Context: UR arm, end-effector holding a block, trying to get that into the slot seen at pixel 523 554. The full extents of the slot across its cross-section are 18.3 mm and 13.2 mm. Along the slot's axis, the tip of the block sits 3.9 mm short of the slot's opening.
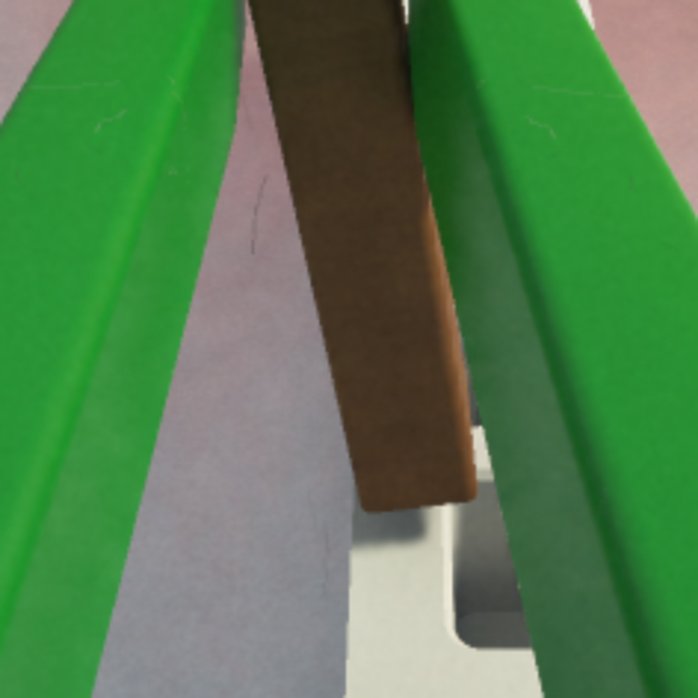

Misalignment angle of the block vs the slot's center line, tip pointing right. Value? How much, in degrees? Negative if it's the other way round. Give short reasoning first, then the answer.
Tip at [415, 442]
30 mm back along its center line: [368, 197]
If it were straight, that would be at [403, 195]
The difference has a component of 35.0 px left
At about 11.45 px/mm, that's 35.0 / 11.45 = 3.1 mm
Its top leans asin(3.1 / 30) = 6° that way, so its tip points right
Answer: +6
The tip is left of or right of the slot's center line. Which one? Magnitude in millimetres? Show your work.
Tip at [415, 442], slot at [523, 554]
Gap along the axis ≈ 3.9 mm
Pushed straight in, it lands at [417, 471]
Its miss has a component of 103.6 px left
Scale that way ≈ 10.58 px/mm
Offset = 103.6 / 10.58 = 9.8 mm
Answer: 9.8 mm left
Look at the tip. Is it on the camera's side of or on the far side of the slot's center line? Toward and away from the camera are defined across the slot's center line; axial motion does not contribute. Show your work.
Tip at [415, 442], slot at [523, 554]
Gap along the axis ≈ 3.9 mm
Pushed straight in, it lands at [417, 471]
Its miss has a component of 82.6 px away from the camera
Scale that way ≈ 8.6 px/mm
Offset = 82.6 / 8.6 = 9.6 mm
Answer: far side
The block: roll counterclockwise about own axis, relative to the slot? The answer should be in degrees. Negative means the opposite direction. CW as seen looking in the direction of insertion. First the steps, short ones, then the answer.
Across its tip, its midline runs from [359, 449] to [472, 435]
Matched to the slot, that would run from [359, 447] to [472, 437]
So it's rolled about 2° counterclockwise
Answer: +2
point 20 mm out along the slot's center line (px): [522, 394]
